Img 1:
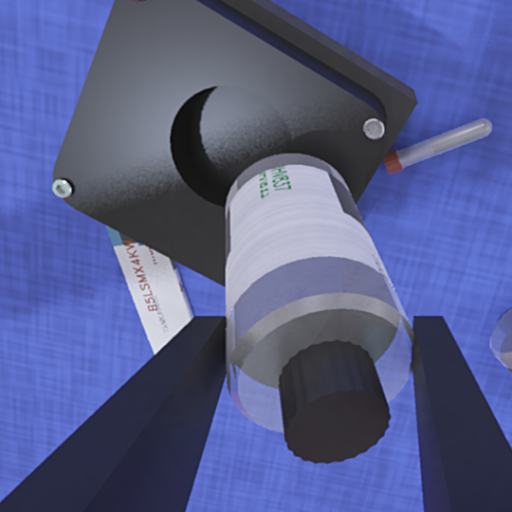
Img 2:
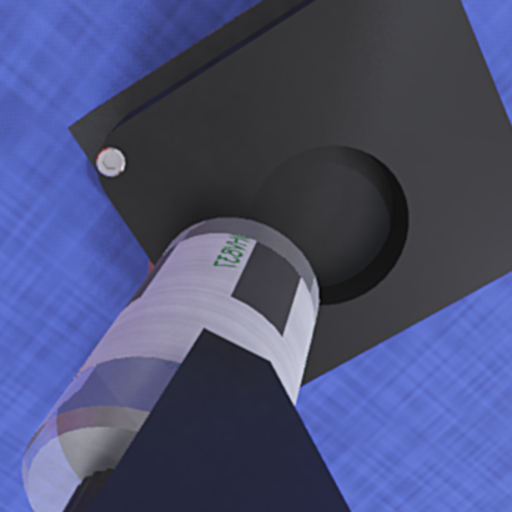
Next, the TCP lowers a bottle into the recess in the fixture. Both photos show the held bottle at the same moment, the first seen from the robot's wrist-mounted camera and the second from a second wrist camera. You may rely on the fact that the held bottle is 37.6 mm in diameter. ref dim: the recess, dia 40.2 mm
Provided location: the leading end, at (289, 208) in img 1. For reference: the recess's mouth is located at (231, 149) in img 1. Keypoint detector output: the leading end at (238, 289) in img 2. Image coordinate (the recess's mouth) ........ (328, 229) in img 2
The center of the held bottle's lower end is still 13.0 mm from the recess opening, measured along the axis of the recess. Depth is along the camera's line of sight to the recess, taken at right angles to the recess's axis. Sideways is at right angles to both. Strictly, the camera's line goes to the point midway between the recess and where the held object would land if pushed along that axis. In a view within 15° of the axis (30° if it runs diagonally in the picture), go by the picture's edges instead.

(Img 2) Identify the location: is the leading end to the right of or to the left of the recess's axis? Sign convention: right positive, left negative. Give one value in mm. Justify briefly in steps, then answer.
Leading end at (238, 289), recess at (328, 229)
Gap along the axis ≈ 13.0 mm
Pushed straight in, it lands at (234, 272)
Its miss has a component of 103.2 px left
Scale that way ≈ 4.07 px/mm
Offset = 103.2 / 4.07 = 25.4 mm
Answer: -25.4
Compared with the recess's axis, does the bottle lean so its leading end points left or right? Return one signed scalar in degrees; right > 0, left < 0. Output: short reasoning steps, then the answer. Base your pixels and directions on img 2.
Leading end at (238, 289)
10 mm back along its center line: (228, 311)
If it were straight, that would be at (242, 305)
The difference has a component of 15.2 px left
At about 4.56 px/mm, that's 15.2 / 4.56 = 3.3 mm
Its tail end leans asin(3.3 / 10) = 19° that way, so its leading end points right
Answer: +19
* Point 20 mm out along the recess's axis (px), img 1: (210, 164)
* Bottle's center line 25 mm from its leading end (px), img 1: (299, 252)
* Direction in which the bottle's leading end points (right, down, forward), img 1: [-0.24, -0.50, 0.83]
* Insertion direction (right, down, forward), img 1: [0.04, -0.35, 0.94]
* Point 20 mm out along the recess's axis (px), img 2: (346, 252)
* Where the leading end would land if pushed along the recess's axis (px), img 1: (297, 195)
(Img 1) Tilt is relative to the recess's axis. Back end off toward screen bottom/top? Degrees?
Toward screen bottom, 10°
